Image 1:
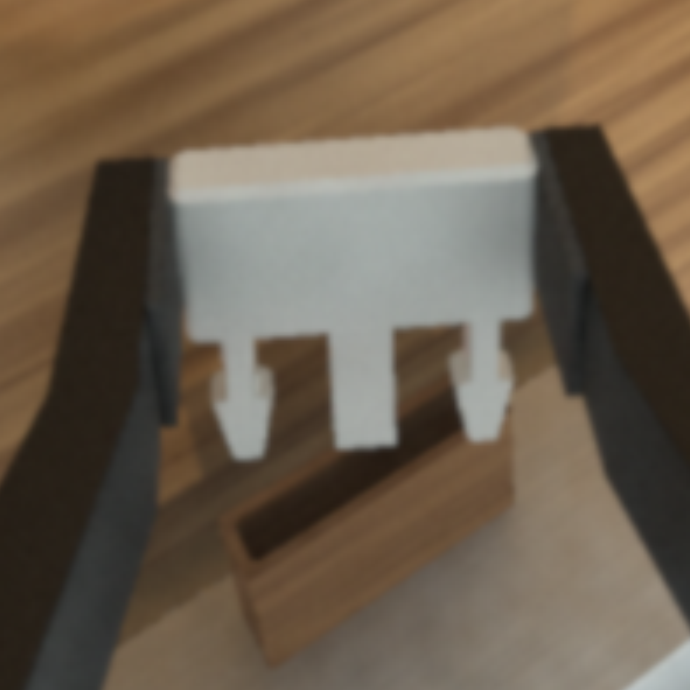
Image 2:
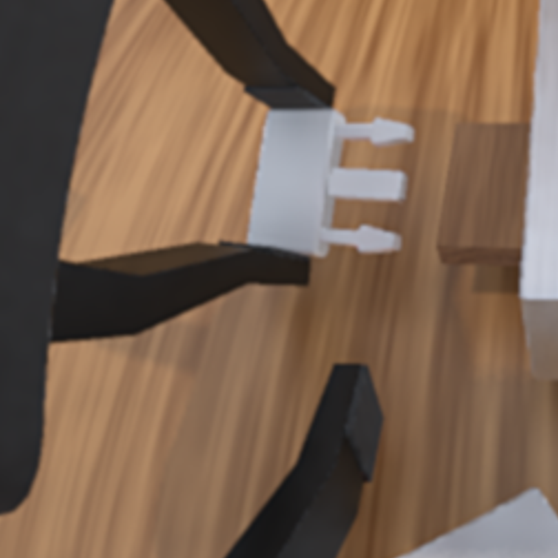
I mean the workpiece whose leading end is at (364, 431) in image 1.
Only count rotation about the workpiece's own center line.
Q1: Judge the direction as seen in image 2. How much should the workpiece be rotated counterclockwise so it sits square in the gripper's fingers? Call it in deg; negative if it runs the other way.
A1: 0

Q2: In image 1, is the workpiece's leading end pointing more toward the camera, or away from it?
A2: Away

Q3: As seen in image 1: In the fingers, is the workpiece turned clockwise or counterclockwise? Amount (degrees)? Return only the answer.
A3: 0°
